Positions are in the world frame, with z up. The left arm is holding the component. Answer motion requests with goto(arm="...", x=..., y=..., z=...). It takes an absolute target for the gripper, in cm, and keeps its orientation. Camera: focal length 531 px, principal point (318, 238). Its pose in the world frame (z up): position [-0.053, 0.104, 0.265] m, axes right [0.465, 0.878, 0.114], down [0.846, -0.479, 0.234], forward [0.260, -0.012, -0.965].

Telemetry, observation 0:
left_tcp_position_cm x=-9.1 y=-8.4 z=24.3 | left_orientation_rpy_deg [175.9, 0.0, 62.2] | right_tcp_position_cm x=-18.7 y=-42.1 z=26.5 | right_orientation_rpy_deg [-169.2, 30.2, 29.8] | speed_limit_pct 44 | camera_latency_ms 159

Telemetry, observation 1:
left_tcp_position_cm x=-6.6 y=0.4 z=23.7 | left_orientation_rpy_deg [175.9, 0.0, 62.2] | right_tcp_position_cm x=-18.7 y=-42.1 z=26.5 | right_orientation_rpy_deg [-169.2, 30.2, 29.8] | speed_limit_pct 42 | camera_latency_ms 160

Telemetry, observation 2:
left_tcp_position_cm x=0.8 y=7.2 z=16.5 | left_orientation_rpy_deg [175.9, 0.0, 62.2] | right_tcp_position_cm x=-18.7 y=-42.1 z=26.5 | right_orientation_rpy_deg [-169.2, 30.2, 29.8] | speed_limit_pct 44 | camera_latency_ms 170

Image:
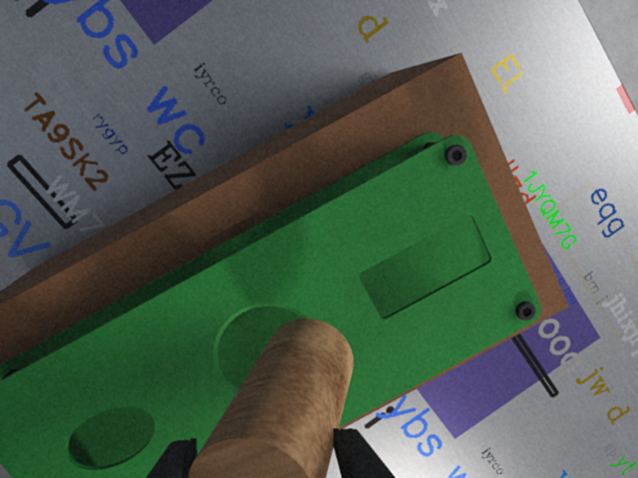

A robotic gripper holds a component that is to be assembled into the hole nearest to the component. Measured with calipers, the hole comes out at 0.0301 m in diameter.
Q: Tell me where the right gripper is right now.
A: x=-18.7 y=-42.1 z=26.5

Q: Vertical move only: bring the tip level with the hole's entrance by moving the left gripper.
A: goto(arm="left", x=0.8, y=7.2, z=15.3)

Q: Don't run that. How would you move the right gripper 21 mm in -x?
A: goto(arm="right", x=-20.8, y=-42.1, z=26.5)
